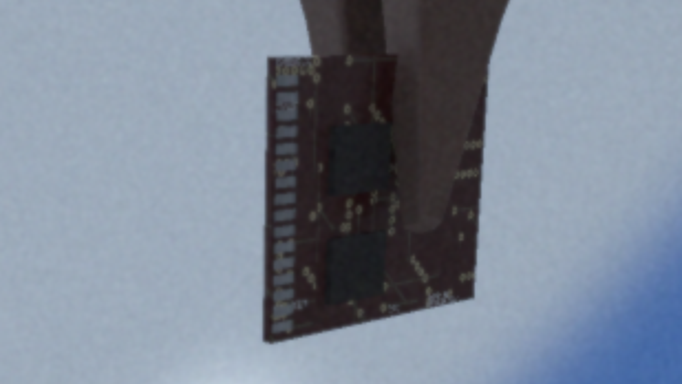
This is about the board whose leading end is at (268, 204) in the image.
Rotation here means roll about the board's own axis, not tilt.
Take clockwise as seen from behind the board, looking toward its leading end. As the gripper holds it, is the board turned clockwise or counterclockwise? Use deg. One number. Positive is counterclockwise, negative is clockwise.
18

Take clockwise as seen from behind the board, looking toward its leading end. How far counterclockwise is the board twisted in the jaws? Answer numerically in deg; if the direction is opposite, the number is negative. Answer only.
18
